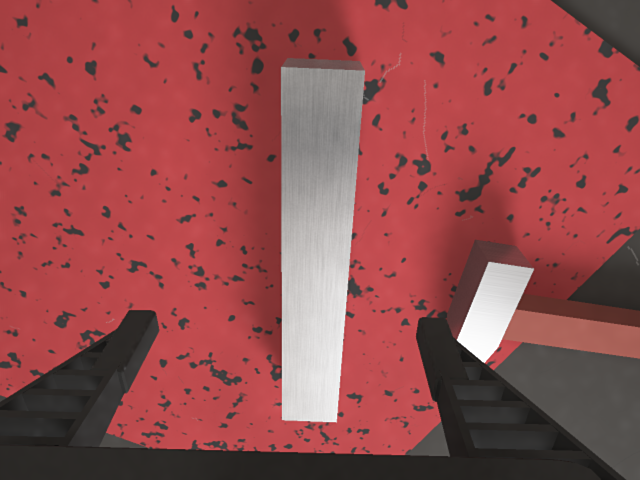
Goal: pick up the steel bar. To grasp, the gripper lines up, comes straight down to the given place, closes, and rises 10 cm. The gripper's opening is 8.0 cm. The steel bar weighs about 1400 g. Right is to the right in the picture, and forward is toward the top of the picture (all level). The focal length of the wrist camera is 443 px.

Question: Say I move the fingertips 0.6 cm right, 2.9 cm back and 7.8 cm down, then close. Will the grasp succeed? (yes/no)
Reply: yes

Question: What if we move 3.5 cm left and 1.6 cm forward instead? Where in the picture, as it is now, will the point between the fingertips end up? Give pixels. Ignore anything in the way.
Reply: [164, 278]

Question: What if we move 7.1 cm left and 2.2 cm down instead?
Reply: [91, 283]
